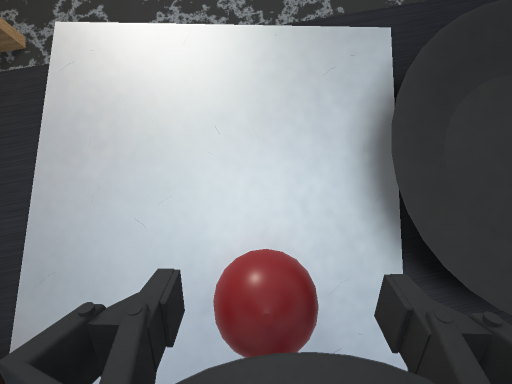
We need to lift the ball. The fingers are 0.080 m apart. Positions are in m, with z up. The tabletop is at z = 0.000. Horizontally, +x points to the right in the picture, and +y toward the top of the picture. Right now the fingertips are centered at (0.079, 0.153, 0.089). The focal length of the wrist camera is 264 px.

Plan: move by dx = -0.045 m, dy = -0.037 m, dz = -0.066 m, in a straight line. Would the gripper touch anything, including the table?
Yes

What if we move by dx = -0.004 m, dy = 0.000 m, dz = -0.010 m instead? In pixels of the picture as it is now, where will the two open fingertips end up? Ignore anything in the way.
(181, 285) and (359, 289)

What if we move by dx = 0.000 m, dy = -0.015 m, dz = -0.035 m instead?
(200, 303) and (349, 306)

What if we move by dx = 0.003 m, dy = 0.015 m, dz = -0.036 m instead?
(208, 247) and (353, 250)

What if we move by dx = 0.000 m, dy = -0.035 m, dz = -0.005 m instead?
(183, 375) and (378, 380)

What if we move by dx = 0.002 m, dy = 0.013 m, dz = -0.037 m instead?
(205, 250) and (350, 253)

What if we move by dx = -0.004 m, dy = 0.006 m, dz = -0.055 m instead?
(202, 259) and (331, 262)
